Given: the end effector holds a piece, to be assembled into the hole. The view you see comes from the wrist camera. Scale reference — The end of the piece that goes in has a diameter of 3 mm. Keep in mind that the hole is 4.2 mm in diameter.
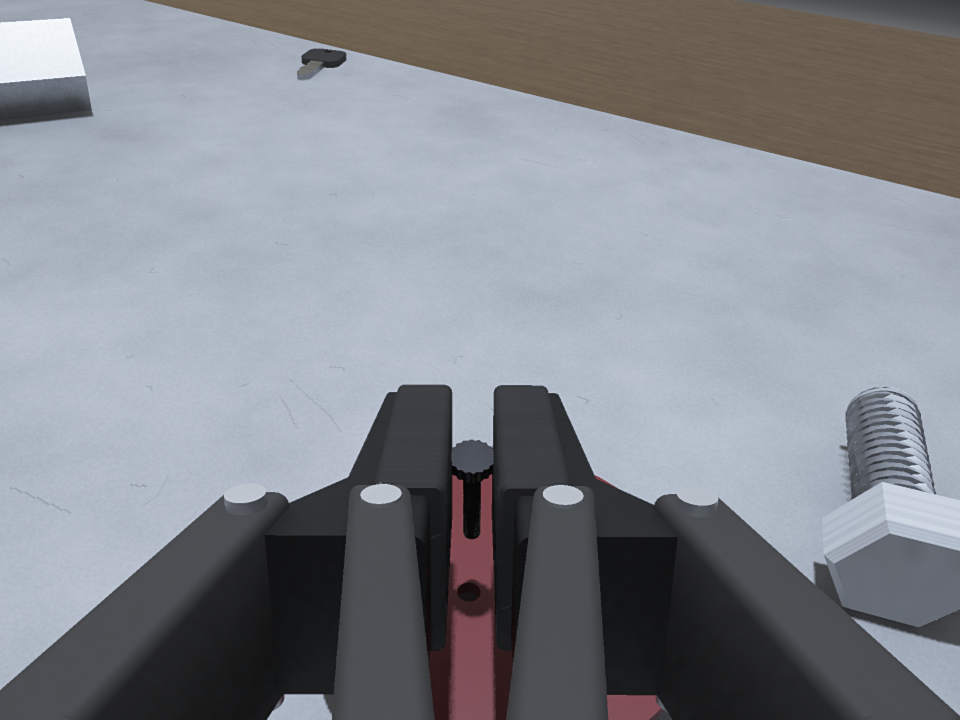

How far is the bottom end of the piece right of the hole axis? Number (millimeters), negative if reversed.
-0.2
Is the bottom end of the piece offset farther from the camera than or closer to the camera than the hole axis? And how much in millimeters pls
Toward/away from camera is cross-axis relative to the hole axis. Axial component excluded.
farther, 2.4 mm
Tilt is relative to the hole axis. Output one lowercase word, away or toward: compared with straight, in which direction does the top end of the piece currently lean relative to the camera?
toward
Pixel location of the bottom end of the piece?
[471, 532]
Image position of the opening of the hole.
[468, 591]
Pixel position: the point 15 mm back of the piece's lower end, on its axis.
[472, 473]
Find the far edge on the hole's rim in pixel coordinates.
[469, 582]
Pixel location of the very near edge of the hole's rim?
[468, 601]
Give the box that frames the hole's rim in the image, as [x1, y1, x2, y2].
[457, 582, 480, 601]
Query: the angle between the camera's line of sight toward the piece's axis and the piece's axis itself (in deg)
38°
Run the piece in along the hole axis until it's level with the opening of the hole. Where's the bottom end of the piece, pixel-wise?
[468, 580]
